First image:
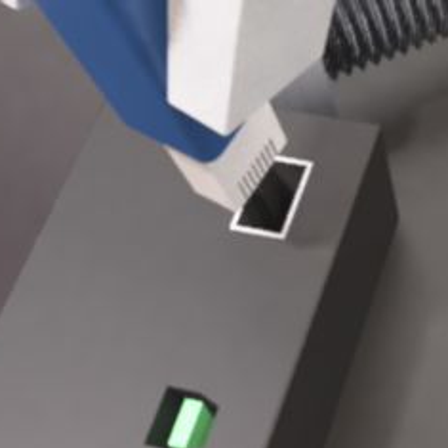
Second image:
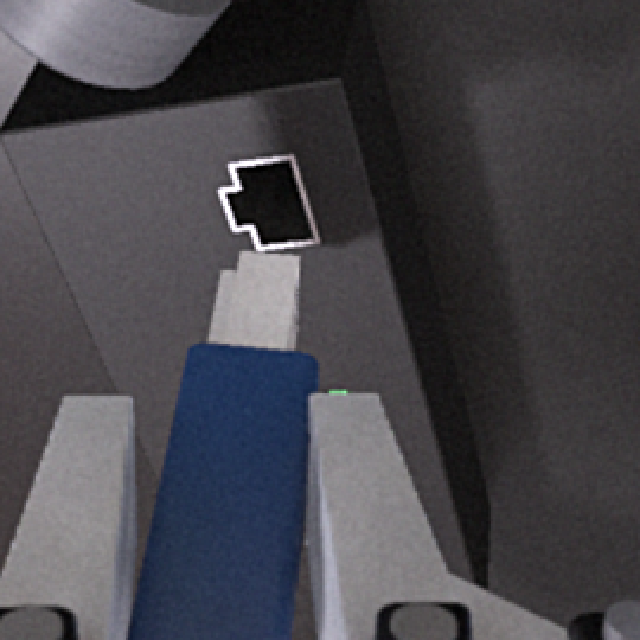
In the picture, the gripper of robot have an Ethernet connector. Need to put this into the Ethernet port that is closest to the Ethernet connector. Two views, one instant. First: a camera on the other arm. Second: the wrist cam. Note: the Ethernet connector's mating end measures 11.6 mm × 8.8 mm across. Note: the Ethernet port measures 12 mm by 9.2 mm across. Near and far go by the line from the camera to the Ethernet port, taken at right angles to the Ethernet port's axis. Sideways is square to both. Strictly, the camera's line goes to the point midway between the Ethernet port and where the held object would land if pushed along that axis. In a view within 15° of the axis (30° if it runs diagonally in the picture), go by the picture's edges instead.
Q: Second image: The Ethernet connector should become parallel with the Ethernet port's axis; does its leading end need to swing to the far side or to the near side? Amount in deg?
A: 6° to the far side
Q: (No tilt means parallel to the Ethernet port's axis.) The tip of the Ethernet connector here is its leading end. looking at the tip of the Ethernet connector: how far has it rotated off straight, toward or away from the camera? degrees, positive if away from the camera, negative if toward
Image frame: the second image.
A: -6°
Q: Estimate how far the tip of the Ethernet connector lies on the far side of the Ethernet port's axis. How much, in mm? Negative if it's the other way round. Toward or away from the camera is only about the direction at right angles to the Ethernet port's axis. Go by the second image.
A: 3.4
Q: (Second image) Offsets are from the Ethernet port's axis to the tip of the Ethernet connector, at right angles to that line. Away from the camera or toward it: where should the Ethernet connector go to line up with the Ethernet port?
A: Toward it
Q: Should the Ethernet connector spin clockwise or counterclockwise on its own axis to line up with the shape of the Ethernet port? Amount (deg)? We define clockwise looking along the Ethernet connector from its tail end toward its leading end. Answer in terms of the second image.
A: 16° counterclockwise
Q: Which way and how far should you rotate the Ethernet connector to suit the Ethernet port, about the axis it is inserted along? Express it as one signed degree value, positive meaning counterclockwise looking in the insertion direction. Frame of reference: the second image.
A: +16°
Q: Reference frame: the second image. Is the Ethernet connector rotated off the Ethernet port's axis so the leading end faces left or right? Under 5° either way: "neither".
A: neither
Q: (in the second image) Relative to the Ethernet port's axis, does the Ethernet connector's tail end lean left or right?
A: right
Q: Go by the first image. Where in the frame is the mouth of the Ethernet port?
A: [271, 195]
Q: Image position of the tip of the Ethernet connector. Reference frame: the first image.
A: [242, 167]
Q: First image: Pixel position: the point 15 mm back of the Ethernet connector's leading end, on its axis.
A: [201, 95]
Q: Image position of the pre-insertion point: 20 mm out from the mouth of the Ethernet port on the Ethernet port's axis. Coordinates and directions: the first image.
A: [230, 94]
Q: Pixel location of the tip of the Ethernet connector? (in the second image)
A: [270, 287]
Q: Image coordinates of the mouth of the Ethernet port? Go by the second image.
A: [274, 204]
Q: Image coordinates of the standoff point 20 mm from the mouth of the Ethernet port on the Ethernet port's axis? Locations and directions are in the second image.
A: [247, 313]
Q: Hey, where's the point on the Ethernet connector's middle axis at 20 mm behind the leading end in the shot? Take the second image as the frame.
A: [247, 425]
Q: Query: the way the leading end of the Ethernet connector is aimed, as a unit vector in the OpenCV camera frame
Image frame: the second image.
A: [0.14, -0.72, 0.68]
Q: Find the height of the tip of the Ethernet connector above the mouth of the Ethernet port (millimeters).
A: 11.0
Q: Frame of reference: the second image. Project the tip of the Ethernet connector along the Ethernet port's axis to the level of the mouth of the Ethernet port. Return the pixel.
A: [284, 229]
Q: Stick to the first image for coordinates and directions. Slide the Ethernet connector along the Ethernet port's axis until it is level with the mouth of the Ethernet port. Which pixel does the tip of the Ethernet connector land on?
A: [264, 217]
